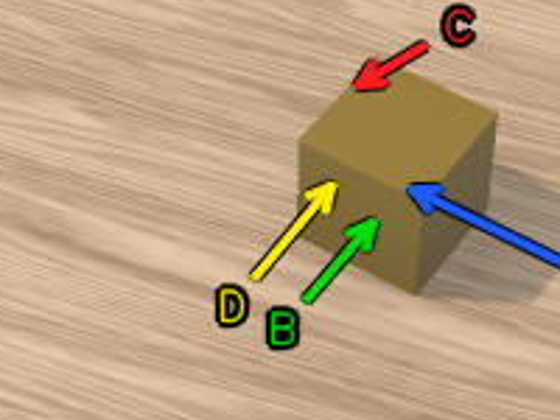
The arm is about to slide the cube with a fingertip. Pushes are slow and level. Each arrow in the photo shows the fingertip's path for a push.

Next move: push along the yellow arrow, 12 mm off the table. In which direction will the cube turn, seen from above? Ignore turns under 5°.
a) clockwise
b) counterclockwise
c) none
a
